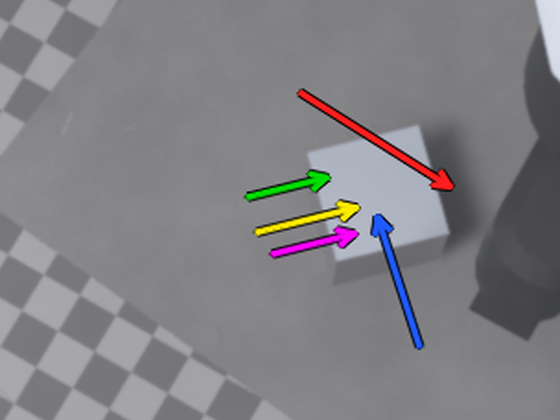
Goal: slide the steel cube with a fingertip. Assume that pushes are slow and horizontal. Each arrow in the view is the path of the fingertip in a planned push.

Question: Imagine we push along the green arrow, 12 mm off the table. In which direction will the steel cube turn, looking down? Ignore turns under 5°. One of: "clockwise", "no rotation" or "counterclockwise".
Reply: clockwise
